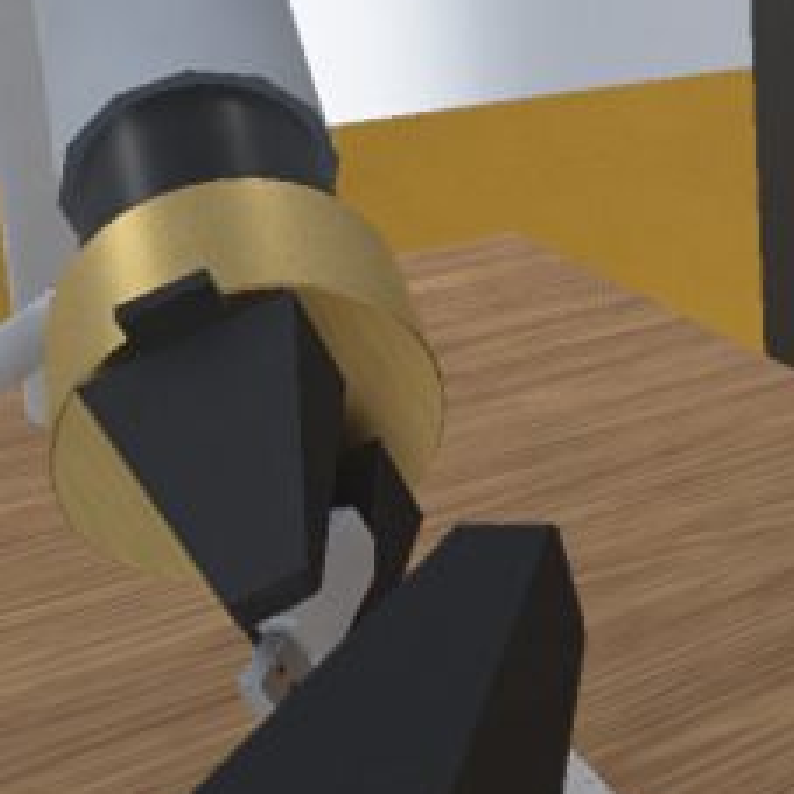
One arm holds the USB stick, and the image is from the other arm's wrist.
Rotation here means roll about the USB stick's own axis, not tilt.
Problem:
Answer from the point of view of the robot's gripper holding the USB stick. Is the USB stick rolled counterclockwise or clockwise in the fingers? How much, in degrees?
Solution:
0 deg
